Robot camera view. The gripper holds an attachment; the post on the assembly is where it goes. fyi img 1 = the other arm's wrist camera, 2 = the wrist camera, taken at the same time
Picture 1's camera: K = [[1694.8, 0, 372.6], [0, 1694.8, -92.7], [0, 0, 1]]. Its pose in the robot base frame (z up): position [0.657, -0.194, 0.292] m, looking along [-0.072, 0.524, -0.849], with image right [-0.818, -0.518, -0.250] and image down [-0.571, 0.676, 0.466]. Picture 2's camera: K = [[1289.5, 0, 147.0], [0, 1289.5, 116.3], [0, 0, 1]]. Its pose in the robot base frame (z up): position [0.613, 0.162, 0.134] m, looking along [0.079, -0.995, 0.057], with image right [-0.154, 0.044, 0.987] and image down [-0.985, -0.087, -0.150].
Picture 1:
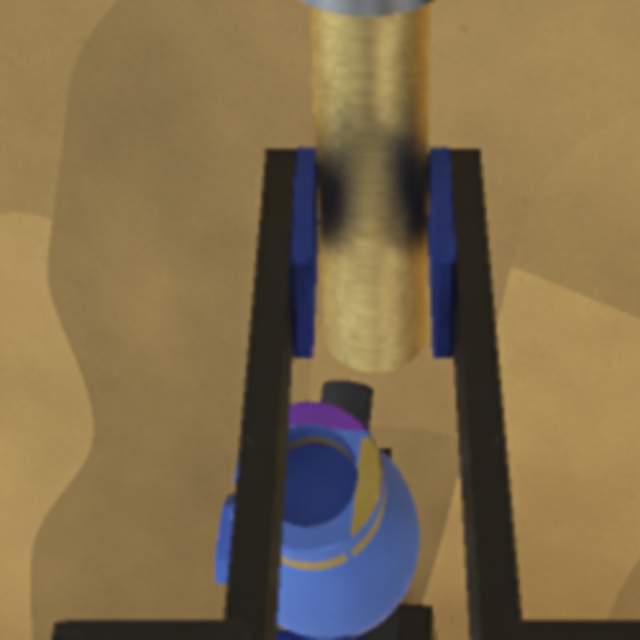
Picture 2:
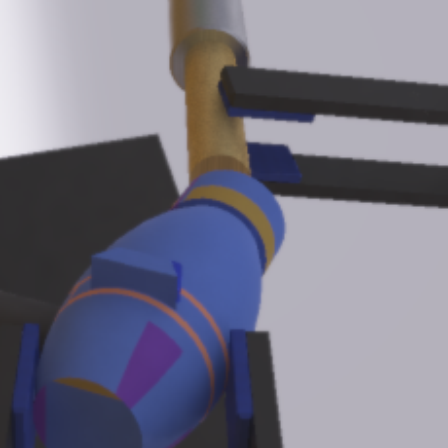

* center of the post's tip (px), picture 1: [375, 330]
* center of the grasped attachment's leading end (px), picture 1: [308, 474]
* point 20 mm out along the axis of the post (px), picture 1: [378, 446]
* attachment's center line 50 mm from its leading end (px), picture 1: [334, 562]
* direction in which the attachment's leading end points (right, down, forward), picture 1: [-0.04, -0.53, -0.85]
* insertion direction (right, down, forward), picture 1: [-0.01, -0.81, -0.59]
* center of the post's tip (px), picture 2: [219, 182]
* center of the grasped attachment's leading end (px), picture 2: [232, 218]
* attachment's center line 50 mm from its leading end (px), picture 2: [103, 404]
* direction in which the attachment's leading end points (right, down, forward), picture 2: [0.38, -0.40, 0.84]
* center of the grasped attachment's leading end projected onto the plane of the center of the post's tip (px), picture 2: [225, 141]
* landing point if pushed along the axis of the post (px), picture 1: [299, 327]
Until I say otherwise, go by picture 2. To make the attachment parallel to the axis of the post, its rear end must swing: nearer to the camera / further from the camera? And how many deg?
further, 3.9°
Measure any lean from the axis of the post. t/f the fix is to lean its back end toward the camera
false
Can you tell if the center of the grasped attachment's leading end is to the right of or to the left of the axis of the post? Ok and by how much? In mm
right, 1.6 mm
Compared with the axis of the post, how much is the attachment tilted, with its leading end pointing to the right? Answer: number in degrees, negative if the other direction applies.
21.5
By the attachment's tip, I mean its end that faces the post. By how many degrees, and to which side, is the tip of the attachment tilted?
21.5° to the right
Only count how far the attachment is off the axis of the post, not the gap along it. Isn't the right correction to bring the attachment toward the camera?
No
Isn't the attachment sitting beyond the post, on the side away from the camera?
No
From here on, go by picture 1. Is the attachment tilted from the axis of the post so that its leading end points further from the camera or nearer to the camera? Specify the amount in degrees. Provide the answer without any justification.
nearer, 21.7°
